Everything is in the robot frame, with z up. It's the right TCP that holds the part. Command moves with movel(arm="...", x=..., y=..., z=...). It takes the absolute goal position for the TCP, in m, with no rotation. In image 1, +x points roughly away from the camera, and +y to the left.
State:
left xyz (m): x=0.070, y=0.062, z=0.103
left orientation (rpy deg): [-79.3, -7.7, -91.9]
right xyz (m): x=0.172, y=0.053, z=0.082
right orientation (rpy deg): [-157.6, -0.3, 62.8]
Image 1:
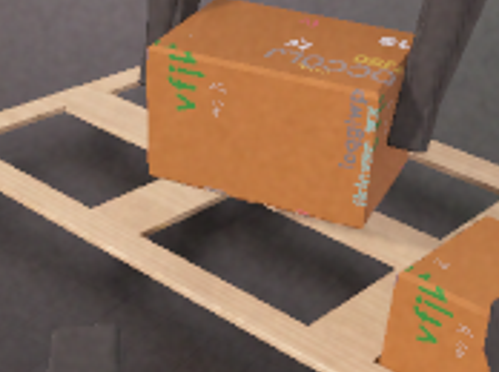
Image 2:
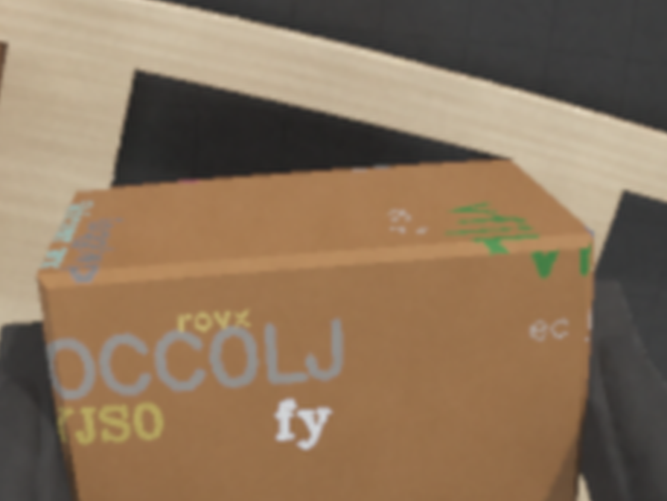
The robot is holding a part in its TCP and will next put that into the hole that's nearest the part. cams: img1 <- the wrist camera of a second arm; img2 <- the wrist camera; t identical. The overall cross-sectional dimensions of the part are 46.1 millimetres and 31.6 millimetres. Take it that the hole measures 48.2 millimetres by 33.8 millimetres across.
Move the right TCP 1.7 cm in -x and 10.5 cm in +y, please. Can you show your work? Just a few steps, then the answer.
Now at x=0.172, y=0.053, z=0.082
Move by x=-0.017, y=0.105, z=0.000
x: 0.172 - 0.017 = 0.155
y: 0.053 + 0.105 = 0.158
z: 0.082 + 0.000 = 0.082
Answer: movel(arm="right", x=0.155, y=0.158, z=0.082)
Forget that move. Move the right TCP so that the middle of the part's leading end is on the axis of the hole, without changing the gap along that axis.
movel(arm="right", x=0.171, y=0.054, z=0.082)
